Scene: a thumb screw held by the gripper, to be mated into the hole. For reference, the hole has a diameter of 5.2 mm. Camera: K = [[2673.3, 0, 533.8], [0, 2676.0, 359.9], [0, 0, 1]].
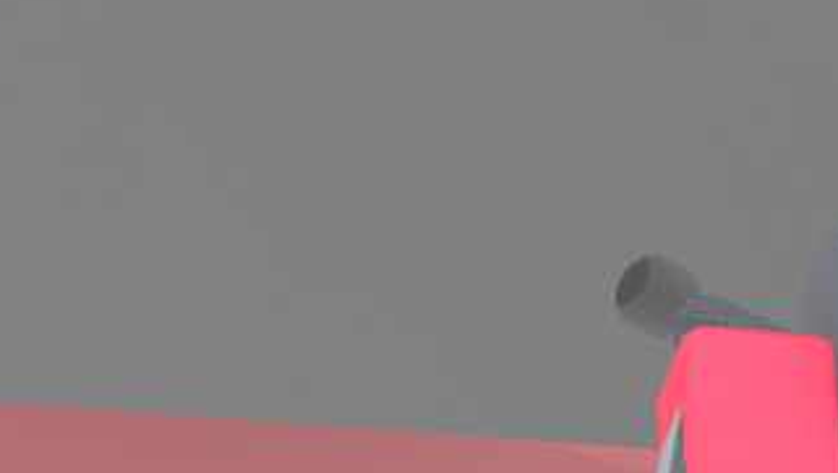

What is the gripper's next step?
It's lined up and straight, so slide it straight in.
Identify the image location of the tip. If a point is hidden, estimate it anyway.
(705, 329)
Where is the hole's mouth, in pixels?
(658, 297)
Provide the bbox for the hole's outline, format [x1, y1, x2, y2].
[616, 254, 700, 339]
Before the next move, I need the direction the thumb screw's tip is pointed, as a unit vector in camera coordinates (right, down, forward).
[-0.13, -0.12, 0.98]
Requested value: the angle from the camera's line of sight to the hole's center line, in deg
12
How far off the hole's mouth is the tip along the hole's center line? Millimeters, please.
Unclear when looking along the axis: roughly 4 to 21 mm. A side view would settle it.
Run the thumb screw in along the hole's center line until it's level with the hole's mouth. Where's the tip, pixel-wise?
(657, 299)
